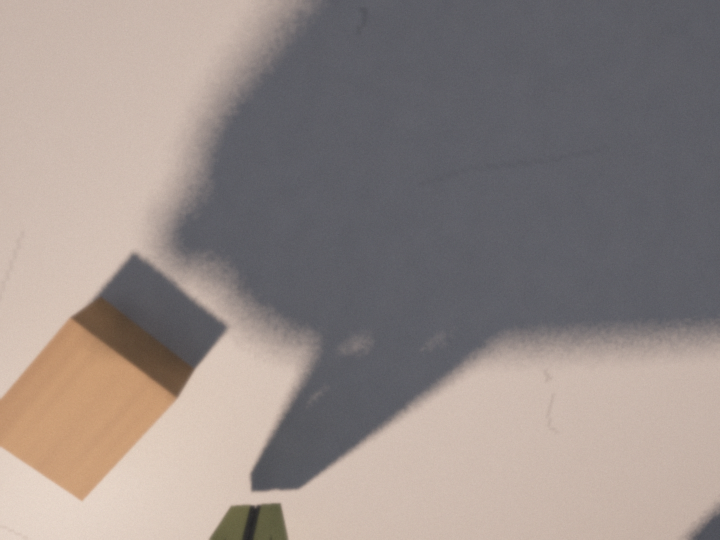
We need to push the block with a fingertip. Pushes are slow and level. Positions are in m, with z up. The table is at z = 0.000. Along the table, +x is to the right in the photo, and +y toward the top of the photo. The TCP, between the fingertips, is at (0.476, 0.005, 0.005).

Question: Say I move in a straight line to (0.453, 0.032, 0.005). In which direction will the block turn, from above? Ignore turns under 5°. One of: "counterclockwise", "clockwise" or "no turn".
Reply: counterclockwise

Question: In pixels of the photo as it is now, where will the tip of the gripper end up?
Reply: (117, 383)
